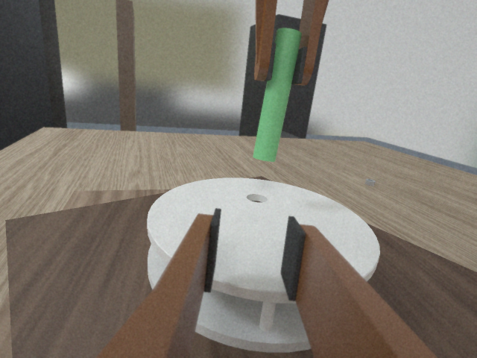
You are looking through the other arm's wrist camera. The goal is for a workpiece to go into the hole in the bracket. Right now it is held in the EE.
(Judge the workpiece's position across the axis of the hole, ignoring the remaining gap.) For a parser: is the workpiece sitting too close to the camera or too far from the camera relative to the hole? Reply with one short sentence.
It is too close to the camera.

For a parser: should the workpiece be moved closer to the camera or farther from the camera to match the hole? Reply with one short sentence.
It should be moved farther from the camera.

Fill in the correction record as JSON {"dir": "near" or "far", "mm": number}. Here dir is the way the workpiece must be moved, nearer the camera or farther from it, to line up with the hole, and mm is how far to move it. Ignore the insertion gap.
{"dir": "far", "mm": 7.5}

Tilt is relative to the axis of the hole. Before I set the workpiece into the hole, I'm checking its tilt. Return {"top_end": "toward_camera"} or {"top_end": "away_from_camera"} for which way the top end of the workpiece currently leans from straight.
{"top_end": "away_from_camera"}

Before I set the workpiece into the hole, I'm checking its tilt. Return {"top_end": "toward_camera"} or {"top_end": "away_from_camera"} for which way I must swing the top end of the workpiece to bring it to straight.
{"top_end": "toward_camera"}

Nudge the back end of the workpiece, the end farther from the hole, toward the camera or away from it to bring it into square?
Toward the camera

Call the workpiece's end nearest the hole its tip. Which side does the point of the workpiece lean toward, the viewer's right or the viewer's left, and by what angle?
The viewer's left, 3°

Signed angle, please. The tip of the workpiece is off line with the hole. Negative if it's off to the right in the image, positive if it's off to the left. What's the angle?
3°

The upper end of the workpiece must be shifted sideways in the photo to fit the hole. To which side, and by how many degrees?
Left, 3°

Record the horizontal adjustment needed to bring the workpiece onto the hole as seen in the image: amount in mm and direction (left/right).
1.0 mm left
